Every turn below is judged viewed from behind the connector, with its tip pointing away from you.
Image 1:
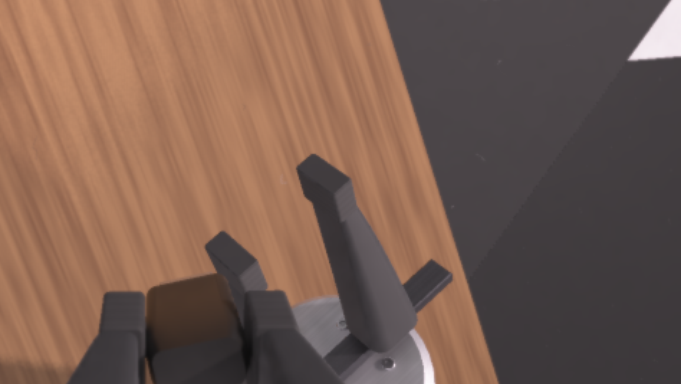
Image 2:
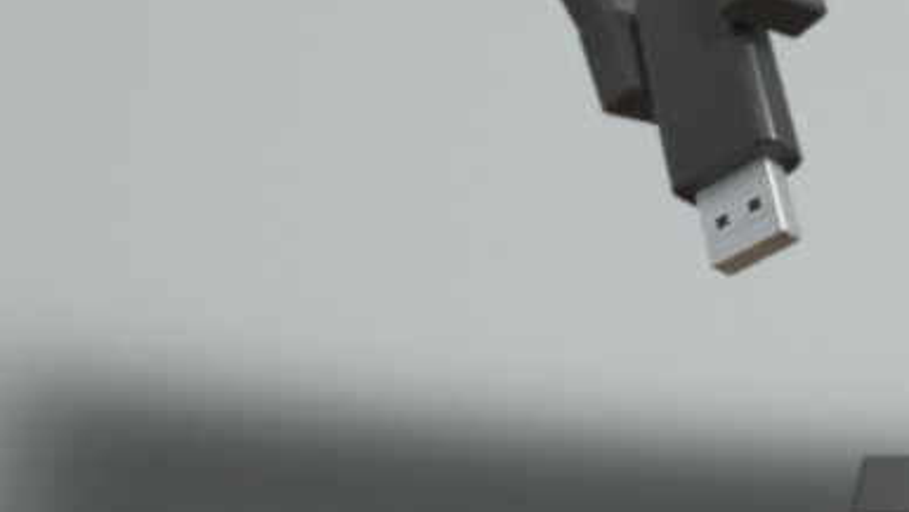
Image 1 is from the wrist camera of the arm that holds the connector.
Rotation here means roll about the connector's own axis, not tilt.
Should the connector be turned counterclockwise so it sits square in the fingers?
no
